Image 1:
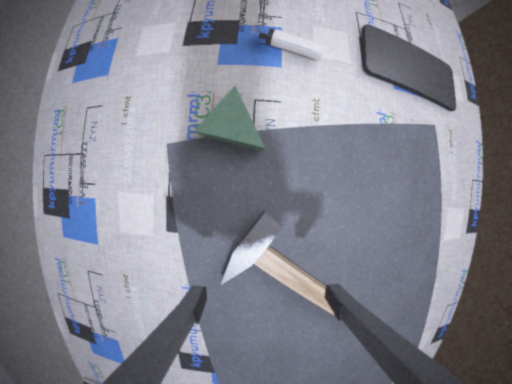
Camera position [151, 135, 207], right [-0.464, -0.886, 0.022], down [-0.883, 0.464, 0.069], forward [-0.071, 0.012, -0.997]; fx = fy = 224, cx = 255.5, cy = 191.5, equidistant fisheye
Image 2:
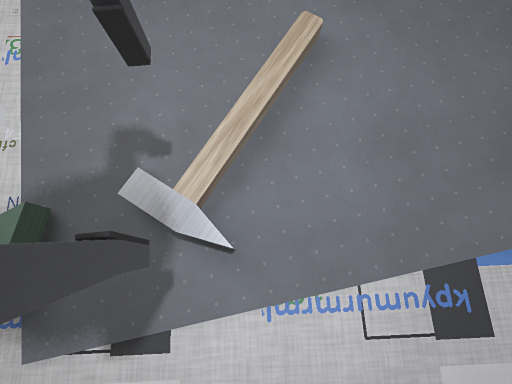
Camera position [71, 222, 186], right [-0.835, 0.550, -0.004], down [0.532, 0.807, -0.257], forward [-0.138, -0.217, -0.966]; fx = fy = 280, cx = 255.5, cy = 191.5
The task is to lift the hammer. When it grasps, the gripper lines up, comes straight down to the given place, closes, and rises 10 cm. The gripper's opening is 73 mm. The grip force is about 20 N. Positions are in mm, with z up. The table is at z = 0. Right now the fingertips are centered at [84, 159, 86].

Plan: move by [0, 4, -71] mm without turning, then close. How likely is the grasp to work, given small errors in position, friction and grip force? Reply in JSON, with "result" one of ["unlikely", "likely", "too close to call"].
{"result": "likely"}
